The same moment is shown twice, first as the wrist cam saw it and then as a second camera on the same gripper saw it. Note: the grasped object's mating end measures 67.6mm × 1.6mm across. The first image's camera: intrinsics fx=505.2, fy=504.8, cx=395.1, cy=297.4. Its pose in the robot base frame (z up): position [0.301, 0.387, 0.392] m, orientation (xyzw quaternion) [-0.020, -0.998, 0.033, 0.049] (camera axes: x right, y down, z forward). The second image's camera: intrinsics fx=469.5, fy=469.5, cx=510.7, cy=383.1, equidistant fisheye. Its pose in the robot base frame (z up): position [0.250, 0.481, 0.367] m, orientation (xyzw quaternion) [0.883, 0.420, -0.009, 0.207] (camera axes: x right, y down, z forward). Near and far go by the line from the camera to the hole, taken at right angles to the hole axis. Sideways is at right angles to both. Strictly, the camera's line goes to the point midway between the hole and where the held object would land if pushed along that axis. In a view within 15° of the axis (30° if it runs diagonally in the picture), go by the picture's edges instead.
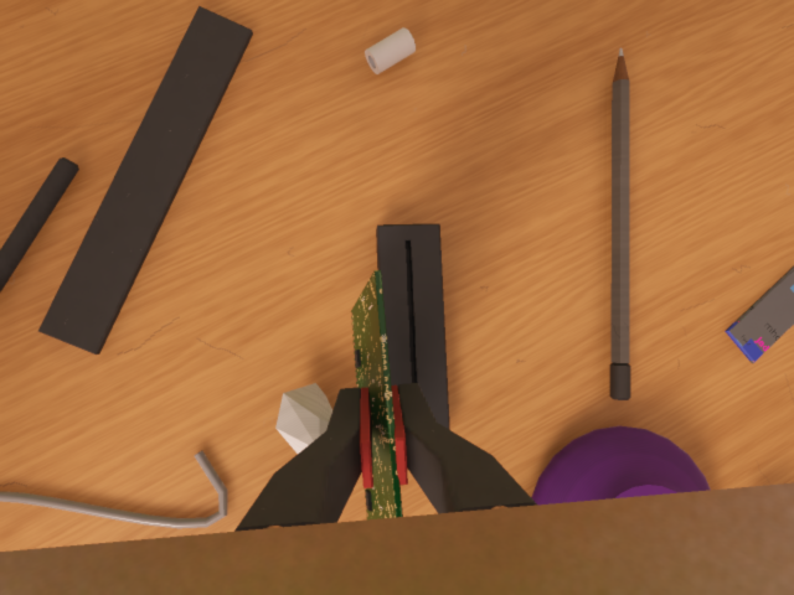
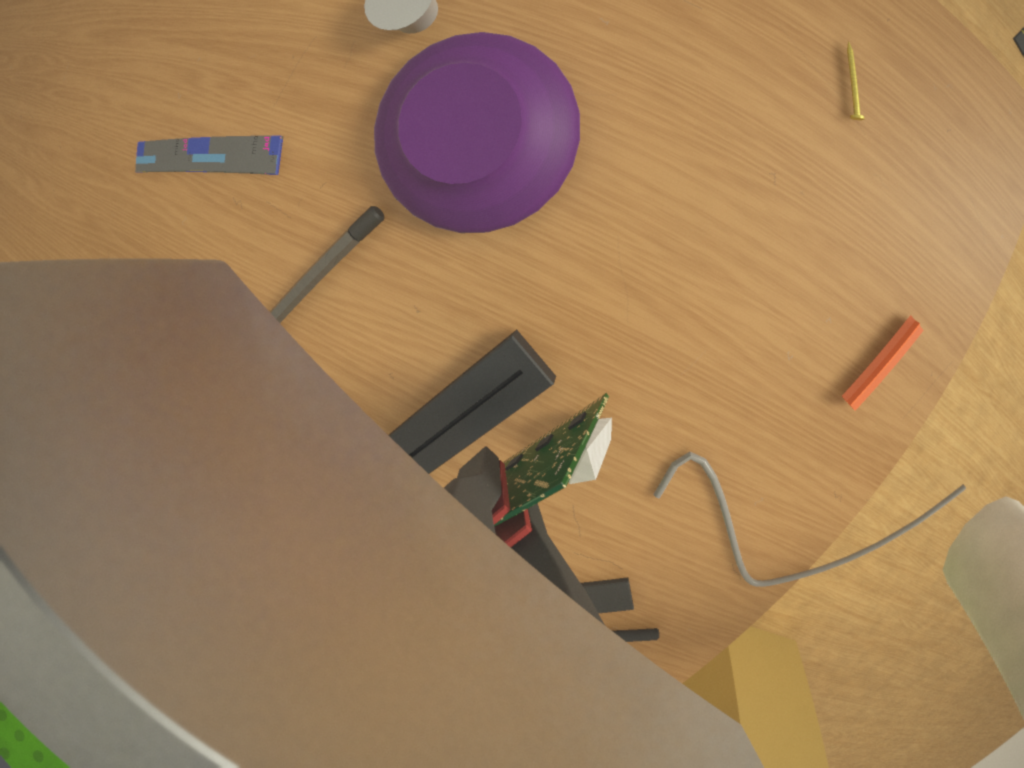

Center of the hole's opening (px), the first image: [412, 330]
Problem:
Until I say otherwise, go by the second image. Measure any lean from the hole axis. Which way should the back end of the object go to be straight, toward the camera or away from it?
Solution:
Toward the camera, by 5°.
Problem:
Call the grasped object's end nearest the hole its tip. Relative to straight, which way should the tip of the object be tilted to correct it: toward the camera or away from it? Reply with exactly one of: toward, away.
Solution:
away
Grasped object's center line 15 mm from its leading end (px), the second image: [519, 465]
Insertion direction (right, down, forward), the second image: [0.19, -0.36, 0.91]
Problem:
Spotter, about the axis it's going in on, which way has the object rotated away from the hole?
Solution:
Counterclockwise
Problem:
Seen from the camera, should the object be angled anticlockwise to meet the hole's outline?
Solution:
No
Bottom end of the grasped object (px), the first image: [360, 411]
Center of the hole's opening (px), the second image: [457, 420]
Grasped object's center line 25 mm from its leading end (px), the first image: [371, 411]
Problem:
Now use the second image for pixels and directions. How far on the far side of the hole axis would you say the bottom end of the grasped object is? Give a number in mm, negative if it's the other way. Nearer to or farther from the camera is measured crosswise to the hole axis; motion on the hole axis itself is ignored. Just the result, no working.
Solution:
-15.0
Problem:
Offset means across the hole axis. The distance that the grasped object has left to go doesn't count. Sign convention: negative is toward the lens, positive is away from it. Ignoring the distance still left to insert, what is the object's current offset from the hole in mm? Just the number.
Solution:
-15.0
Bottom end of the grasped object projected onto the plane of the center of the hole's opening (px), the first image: [359, 404]
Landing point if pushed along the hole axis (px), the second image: [540, 423]
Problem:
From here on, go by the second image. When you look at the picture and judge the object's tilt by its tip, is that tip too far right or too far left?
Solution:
The tip is too far right.
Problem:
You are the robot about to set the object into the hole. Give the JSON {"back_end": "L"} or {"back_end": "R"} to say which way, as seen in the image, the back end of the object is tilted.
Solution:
{"back_end": "L"}
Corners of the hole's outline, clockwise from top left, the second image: [404, 458], [517, 371], [521, 375], [407, 461]
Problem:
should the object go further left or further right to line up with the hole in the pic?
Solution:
further left
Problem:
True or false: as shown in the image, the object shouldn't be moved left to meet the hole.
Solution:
False
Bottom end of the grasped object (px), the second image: [533, 444]
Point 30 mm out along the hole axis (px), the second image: [432, 457]
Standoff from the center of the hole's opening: 16.6 mm
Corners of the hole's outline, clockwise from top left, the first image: [405, 242], [410, 242], [418, 420], [413, 420]
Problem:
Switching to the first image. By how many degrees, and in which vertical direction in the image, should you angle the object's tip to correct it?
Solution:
9° up
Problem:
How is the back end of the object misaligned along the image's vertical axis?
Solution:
Tilted up
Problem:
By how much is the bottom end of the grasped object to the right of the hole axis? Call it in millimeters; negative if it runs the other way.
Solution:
-19.5
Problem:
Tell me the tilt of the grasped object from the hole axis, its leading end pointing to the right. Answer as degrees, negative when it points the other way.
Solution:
-6
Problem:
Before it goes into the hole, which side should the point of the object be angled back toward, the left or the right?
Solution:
It should be angled back toward the right.
